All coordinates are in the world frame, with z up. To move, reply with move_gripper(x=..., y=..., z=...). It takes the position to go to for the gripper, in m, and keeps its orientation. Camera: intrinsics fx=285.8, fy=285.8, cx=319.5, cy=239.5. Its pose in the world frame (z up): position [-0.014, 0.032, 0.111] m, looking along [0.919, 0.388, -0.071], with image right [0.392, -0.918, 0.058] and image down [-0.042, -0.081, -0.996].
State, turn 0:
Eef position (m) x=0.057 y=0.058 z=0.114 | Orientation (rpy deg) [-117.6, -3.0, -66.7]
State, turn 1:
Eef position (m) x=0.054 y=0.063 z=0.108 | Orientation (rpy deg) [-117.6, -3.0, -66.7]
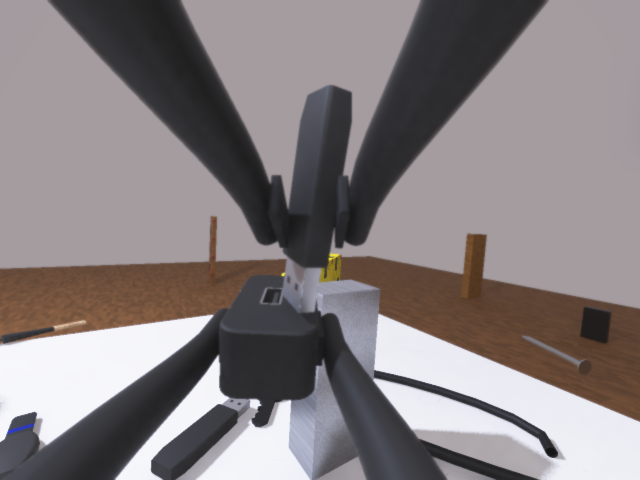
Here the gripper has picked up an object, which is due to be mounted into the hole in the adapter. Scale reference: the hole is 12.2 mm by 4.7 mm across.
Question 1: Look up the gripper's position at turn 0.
x=0.057 y=0.058 z=0.114

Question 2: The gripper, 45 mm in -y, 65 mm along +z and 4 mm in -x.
move_gripper(x=0.050, y=0.018, z=0.173)

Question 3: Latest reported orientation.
[-117.6, -3.0, -66.7]

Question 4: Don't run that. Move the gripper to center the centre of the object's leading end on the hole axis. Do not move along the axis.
move_gripper(x=0.060, y=0.075, z=0.109)
